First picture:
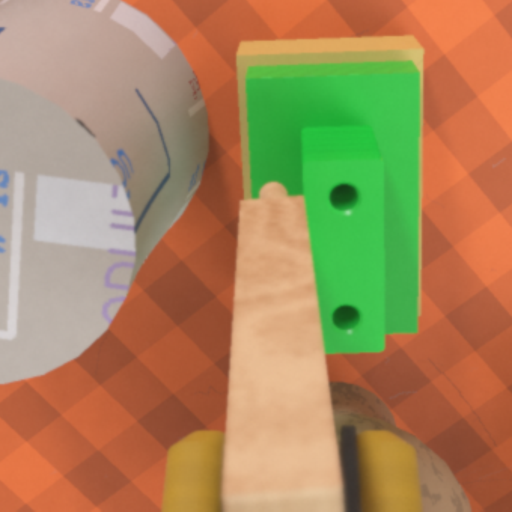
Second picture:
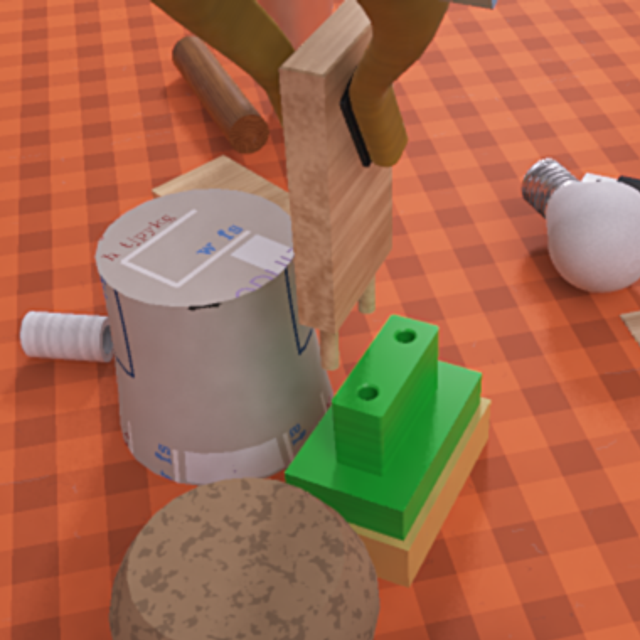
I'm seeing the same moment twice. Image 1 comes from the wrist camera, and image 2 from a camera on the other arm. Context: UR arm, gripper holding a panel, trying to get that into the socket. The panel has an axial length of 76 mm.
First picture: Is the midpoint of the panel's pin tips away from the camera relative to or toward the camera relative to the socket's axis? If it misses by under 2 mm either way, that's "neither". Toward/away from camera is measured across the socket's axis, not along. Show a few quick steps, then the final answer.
The first picture: tip at (278, 256), socket at (345, 260)
The second picture: tip at (349, 337), socket at (386, 363)
Let g be the gap along the axis, d the offset away from the first picture's camera, and s the offset to the right in the first picture
s ≈ -10.9 mm
In the first picture it looks -2.0 mm out along the axis: 0.42 g + 0.9 d + 0.08 s = -2.0
In the second picture it looks 6.4 mm out along the axis: 0.75 g - 0.6 d - 0.27 s = 6.4
Solving: g = 2.6 mm, d = -2.5 mm
Final answer: toward
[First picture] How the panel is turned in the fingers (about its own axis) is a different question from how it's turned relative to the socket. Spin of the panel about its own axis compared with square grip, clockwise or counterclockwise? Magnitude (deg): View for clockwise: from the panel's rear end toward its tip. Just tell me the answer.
counterclockwise, 4°
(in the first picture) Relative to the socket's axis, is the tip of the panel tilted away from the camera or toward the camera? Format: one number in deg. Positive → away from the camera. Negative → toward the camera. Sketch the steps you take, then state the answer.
If it were straight, the panel would be seen about 24° from end-on
It's seen about 25° from end-on
Its rear end leans 25 - 24 = 1° away from the camera, so its tip points toward the camera
Final answer: -1
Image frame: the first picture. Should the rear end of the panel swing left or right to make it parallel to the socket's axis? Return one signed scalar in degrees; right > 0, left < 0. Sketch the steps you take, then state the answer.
Tip at (278, 256)
50 mm back along its center line: (287, 455)
If it were straight, that would be at (271, 450)
The difference has a component of 15.8 px right
At about 9.3 px/mm, that's 15.8 / 9.3 = 1.7 mm
Its rear end leans asin(1.7 / 50) = 2° that way, so its tip points left
Final answer: -2
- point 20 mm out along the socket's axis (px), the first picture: (353, 318)
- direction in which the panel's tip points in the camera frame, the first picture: [-0.03, -0.31, 0.95]
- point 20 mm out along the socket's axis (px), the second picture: (385, 295)
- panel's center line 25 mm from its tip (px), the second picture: (346, 253)
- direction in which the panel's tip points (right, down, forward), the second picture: [0.00, 0.67, 0.74]
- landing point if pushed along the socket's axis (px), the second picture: (349, 345)
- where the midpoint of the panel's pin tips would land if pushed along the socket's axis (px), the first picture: (278, 249)
